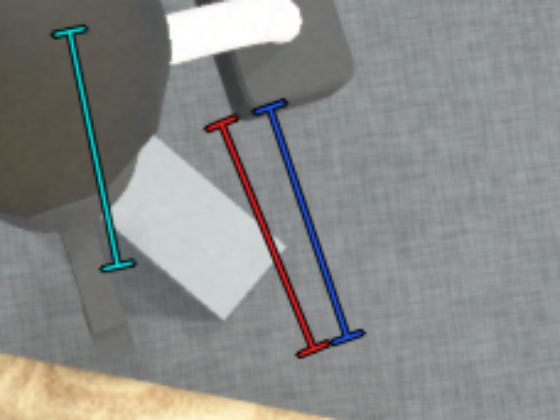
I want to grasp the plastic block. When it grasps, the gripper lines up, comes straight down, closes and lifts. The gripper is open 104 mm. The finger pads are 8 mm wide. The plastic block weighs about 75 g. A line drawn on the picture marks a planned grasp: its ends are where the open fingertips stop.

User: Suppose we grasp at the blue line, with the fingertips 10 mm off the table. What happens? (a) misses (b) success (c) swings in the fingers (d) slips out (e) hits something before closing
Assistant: a
